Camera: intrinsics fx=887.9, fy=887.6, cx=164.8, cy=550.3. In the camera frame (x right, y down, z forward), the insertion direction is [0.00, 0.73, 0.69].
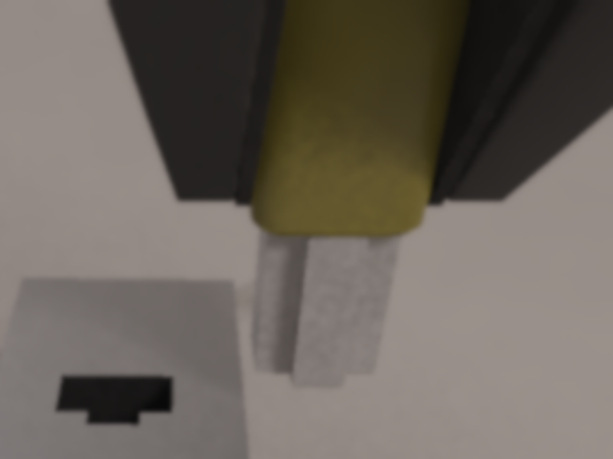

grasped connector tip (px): (310, 356)
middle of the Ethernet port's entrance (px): (115, 393)
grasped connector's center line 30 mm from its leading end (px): (357, 16)
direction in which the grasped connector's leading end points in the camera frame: [0.00, 0.72, 0.70]
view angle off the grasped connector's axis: 59°
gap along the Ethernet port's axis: 4.8 mm
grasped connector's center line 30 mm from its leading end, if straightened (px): (356, 14)
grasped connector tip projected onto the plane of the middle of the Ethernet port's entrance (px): (305, 397)
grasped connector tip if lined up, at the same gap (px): (114, 352)
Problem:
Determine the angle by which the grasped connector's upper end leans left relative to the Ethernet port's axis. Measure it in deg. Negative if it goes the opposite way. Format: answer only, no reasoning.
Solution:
0
